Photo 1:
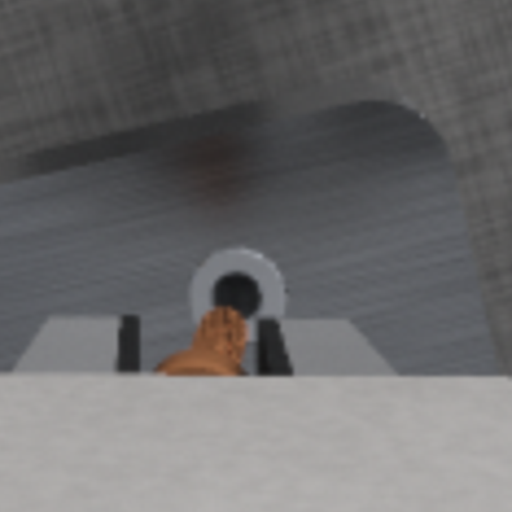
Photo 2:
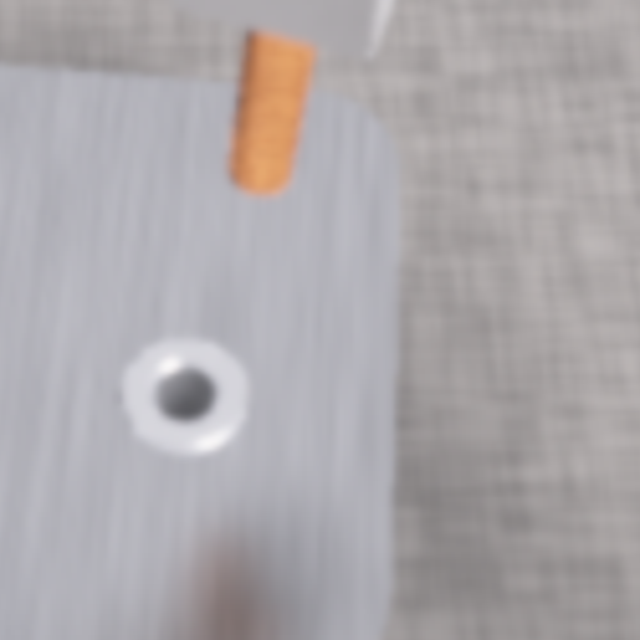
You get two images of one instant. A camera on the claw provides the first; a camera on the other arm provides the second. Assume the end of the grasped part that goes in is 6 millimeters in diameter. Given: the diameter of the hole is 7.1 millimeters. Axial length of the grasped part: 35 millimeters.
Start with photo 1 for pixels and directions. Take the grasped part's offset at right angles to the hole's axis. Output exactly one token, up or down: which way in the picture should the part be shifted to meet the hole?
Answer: down
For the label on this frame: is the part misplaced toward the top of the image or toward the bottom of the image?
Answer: Top
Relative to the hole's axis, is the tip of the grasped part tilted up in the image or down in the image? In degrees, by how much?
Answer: Down, 2 degrees
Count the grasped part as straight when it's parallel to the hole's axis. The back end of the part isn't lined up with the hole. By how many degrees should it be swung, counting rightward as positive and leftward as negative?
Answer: +4°
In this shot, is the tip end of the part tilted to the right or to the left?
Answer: It's tilted to the right.
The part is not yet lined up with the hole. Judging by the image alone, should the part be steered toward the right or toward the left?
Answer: Toward the right
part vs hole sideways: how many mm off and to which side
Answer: 1.9 mm, left
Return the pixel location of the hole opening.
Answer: [236, 297]
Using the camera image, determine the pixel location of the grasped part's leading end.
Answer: [223, 332]
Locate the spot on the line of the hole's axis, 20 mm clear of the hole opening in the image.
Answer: [238, 336]
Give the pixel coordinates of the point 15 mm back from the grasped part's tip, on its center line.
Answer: [212, 365]
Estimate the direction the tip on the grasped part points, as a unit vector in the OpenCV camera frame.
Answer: [0.10, -0.11, 0.99]
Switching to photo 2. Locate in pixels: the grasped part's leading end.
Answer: [259, 172]
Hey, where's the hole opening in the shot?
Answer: [185, 391]
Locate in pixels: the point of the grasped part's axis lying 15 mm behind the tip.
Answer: [279, 49]
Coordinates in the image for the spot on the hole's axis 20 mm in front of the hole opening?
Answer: [190, 285]
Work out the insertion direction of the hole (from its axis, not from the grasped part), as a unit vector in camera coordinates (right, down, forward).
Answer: [-0.03, 0.45, 0.89]
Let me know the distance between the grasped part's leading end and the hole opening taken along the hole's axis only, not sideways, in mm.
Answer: 37.5 mm
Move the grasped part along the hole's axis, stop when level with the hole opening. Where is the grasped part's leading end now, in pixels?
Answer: [237, 390]
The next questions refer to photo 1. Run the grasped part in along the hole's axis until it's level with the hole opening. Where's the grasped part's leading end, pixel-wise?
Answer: [222, 260]
